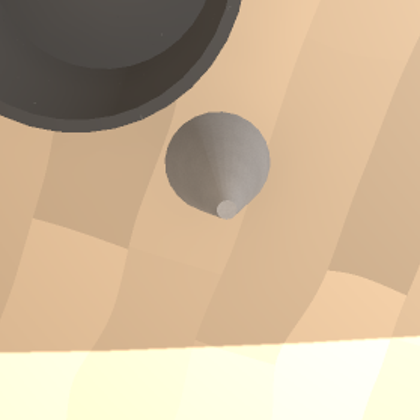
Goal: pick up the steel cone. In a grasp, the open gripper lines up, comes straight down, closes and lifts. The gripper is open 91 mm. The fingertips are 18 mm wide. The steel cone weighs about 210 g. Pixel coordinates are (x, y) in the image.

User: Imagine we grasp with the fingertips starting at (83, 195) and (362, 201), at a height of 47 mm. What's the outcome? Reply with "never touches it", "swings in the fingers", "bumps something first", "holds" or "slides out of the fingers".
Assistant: holds
